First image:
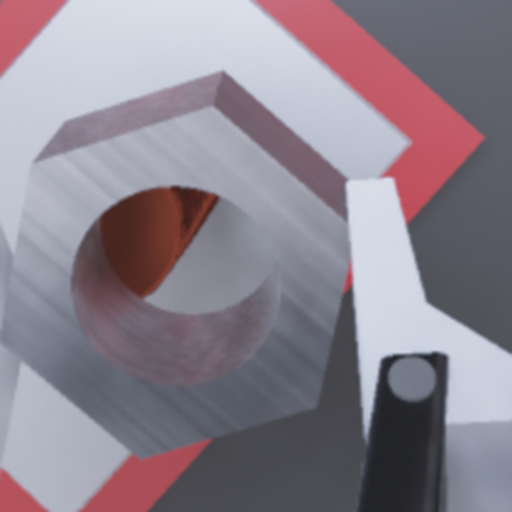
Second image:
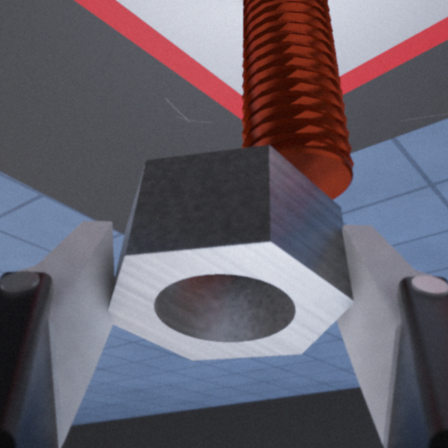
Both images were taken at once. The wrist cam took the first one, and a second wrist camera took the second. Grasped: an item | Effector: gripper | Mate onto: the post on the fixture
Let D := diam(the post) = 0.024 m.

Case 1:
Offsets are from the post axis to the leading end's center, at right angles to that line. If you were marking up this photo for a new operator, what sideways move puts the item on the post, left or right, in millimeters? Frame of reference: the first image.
Left, 14.1 mm
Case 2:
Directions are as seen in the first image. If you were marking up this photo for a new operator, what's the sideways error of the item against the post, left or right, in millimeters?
Right, 14.1 mm
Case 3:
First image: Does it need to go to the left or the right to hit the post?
left
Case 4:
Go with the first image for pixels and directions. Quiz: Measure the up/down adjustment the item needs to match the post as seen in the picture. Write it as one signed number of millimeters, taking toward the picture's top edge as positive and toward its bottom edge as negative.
-2.0 mm
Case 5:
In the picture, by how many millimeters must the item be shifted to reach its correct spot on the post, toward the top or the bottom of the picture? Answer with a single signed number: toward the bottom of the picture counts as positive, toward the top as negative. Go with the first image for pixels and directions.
+2.0 mm
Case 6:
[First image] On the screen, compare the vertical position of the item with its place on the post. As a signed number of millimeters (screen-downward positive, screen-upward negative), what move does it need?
+2.0 mm
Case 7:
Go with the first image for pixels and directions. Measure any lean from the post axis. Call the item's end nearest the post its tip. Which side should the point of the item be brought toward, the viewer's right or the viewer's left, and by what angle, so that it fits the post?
The viewer's right, 2°
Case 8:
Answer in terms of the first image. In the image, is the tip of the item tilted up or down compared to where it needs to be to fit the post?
up
